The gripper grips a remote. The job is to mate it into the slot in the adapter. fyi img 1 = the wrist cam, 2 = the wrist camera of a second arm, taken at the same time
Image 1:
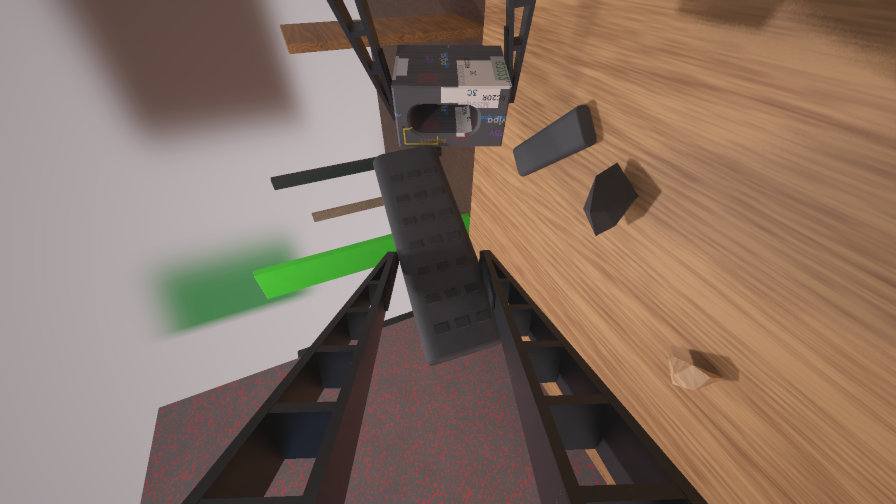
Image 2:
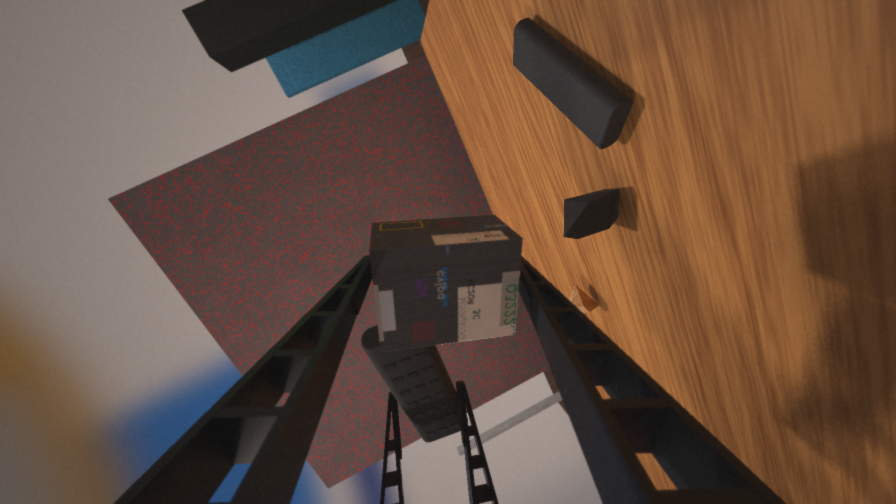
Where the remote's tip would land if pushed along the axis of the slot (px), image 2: [389, 310]
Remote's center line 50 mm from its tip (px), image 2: [422, 385]
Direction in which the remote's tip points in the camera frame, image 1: [-0.30, -0.87, 0.40]
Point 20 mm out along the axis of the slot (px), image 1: [444, 145]
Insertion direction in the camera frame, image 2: [-0.01, -0.93, -0.38]
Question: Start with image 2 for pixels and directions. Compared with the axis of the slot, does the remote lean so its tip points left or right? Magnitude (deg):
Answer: Left, 16°
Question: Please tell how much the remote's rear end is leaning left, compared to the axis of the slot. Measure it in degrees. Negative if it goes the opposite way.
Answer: -16
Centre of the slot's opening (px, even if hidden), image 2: [435, 322]
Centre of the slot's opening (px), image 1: [444, 120]
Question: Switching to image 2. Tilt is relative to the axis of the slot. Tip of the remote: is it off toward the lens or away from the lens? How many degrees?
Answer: Toward the lens, 11°
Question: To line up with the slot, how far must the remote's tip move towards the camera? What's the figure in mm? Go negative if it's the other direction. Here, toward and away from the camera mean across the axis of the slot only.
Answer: 13
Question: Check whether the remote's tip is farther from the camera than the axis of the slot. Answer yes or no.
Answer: Yes
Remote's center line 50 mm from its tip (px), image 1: [432, 242]
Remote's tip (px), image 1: [405, 158]
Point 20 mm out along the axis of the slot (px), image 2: [436, 358]
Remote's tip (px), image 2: [391, 329]
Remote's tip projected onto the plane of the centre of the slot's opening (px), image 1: [406, 145]
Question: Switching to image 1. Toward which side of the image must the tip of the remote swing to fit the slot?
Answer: Right
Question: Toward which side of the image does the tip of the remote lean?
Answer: Left
